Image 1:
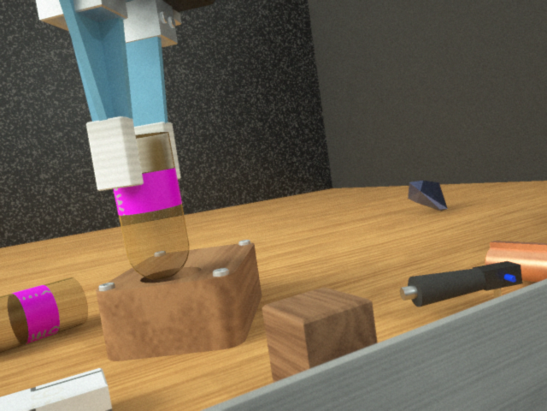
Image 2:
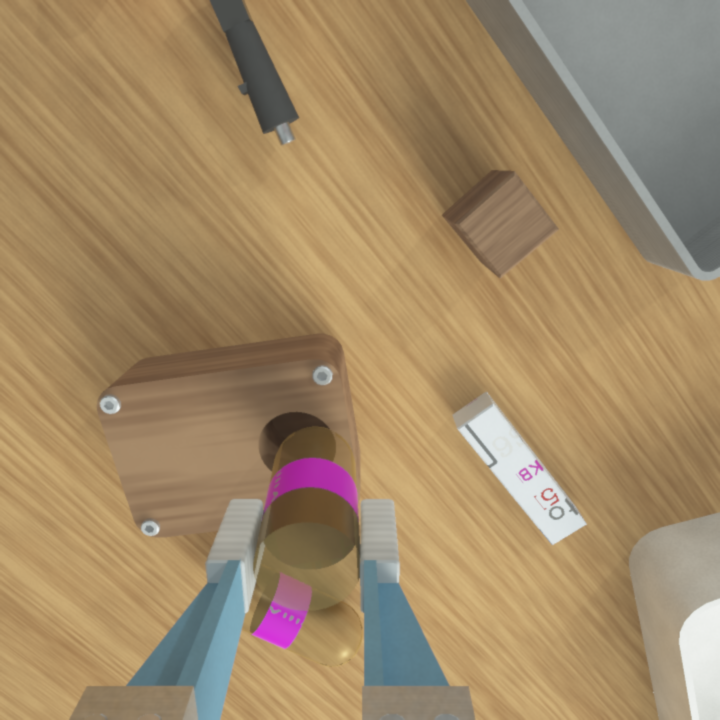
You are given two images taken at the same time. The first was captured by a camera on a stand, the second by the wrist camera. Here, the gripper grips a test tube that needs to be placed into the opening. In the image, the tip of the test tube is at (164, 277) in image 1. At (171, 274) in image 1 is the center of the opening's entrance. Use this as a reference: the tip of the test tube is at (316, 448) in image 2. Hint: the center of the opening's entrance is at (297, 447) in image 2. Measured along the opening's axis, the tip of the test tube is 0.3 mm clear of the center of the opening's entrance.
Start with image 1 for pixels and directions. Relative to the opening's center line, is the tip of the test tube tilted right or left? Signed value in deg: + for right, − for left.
1
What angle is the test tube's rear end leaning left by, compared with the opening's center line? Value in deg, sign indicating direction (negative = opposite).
1
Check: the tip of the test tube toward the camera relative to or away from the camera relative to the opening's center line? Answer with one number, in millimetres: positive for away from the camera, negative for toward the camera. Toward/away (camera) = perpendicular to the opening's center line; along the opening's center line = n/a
-5.6
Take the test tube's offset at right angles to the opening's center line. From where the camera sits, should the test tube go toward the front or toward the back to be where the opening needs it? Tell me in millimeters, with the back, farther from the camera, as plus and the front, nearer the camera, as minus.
+5.6 mm
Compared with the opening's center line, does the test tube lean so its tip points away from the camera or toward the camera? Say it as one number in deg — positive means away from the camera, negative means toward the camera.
2
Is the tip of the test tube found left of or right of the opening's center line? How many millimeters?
3.1 mm left
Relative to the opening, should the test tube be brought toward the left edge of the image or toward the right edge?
It should be brought toward the right edge.
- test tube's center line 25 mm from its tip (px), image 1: (152, 219)
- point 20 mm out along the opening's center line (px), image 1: (163, 228)
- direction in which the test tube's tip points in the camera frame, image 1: [0.16, 0.98, 0.12]
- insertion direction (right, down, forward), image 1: [0.14, 0.99, 0.08]
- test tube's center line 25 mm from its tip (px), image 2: (313, 489)
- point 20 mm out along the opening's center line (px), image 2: (289, 478)
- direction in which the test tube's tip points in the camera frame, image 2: [-0.04, -0.34, 0.94]
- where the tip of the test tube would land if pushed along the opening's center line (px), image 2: (316, 447)
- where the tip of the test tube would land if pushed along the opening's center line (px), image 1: (164, 278)
